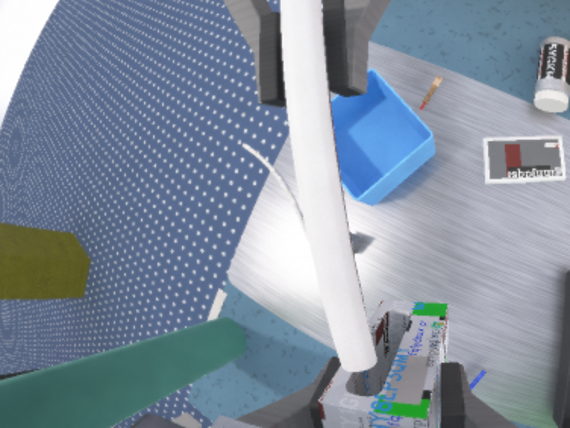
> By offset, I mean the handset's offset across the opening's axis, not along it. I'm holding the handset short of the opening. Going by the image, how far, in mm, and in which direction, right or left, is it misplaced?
10.7 mm, left
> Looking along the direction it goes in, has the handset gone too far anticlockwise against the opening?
Yes
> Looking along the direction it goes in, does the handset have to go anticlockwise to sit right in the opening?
No
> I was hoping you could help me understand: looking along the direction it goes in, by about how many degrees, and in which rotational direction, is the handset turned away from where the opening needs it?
22° counterclockwise
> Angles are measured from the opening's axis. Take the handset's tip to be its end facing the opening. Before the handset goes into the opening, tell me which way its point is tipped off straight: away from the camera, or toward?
Away
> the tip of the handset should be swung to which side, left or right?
left
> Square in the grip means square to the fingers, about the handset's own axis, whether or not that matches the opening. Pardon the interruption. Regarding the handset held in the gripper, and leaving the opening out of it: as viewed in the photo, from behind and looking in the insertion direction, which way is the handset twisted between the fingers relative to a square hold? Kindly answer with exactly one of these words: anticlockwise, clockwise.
anticlockwise
